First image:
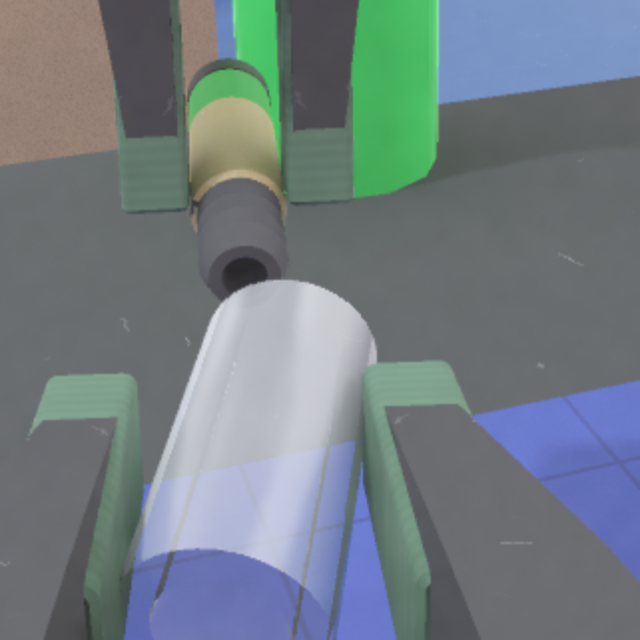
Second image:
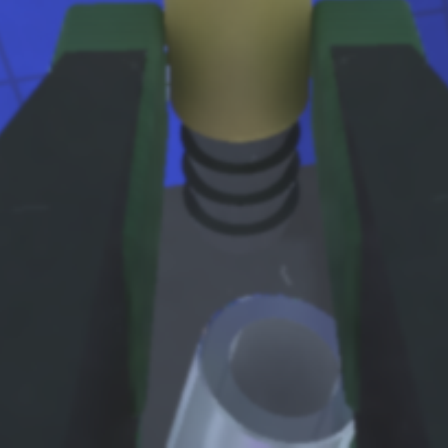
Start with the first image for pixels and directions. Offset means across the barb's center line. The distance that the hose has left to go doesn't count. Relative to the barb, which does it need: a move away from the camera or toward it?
away
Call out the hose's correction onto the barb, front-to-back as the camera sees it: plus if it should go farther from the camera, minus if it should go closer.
+1.7 mm
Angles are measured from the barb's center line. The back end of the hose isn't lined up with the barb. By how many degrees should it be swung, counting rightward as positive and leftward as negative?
+13°
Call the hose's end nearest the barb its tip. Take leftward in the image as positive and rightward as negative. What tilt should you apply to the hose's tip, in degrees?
13°
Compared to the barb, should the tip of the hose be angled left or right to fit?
Left.
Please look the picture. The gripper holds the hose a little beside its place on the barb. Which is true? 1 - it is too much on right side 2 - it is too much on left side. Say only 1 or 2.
1
